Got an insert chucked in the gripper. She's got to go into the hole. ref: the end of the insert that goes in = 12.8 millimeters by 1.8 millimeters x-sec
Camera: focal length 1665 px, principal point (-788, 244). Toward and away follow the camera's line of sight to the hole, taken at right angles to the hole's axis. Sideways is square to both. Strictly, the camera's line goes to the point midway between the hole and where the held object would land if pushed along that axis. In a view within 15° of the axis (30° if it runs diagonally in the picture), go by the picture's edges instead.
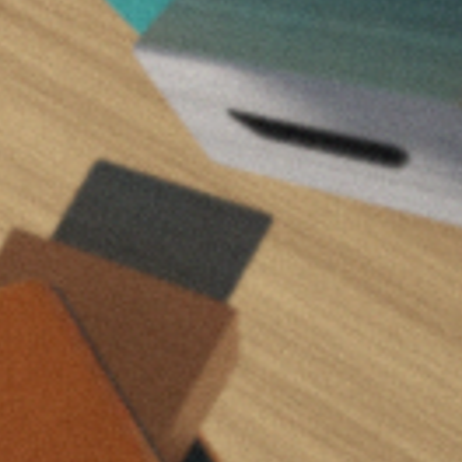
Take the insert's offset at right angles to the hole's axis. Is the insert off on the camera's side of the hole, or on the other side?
the other side
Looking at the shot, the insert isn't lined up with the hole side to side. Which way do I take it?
Right
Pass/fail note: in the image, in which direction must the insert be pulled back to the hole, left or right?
Right
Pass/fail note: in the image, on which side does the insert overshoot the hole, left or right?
Left
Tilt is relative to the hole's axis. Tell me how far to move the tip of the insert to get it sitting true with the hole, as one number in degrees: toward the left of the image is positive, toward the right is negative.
-10°
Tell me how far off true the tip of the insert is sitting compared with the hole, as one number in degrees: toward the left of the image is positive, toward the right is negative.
10°
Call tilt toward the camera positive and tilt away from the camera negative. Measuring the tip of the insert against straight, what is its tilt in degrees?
-2°
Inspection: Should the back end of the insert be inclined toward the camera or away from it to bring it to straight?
The back end should be inclined 2° away from the camera.
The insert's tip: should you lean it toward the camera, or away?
toward
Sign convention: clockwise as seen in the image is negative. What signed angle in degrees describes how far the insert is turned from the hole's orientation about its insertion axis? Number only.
-27
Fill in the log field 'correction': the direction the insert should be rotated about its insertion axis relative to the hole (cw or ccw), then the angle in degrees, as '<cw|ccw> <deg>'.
ccw 27
